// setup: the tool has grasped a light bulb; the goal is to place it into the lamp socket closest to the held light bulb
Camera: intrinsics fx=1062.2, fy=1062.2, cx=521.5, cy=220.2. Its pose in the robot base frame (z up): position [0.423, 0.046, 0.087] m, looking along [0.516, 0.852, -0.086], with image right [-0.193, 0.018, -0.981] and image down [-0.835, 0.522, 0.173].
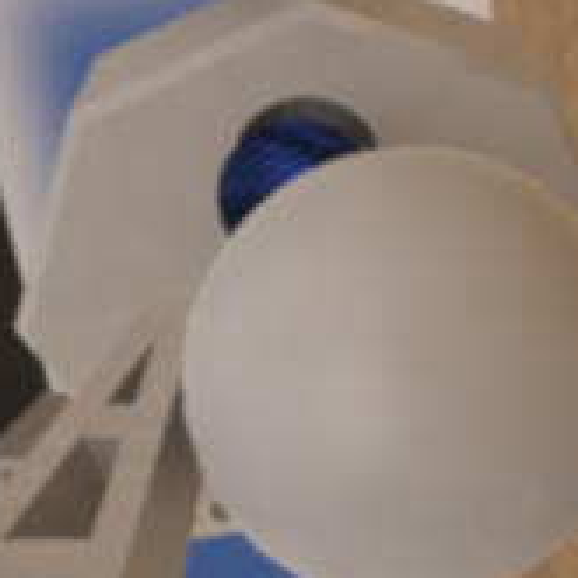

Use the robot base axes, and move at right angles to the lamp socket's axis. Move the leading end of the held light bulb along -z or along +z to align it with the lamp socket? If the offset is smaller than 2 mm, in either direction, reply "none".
none

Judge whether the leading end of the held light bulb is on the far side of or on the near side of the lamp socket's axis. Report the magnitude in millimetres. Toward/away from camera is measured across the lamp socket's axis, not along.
1.8 mm to the near side

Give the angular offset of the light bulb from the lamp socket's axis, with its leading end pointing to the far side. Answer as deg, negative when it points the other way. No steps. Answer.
2

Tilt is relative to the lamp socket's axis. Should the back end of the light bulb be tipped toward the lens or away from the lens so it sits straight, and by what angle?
Away from the lens, 2°

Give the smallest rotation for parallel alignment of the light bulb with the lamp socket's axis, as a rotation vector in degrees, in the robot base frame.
[-8, 13, 2]

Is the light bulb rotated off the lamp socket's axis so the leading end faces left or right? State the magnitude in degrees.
15° left

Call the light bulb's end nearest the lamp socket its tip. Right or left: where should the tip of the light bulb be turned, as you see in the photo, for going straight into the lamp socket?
right

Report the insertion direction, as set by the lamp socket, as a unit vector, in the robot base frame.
[0.87, 0.50, 0.03]

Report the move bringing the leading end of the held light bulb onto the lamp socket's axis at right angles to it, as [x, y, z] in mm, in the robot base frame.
[-1.1, 1.9, -1.6]
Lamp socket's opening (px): x=308, y=165
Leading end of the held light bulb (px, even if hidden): x=290, y=186
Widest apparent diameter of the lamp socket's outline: 149 px
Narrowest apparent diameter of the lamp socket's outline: 133 px
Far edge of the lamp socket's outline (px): x=308, y=230
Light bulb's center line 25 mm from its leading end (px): x=363, y=292
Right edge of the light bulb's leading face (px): x=357, y=180
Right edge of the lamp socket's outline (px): x=381, y=166
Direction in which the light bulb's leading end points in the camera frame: [-0.44, -0.41, 0.80]
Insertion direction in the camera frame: [-0.18, -0.46, 0.87]
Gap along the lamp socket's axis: 9.9 mm
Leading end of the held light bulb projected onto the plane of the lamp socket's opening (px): x=291, y=151
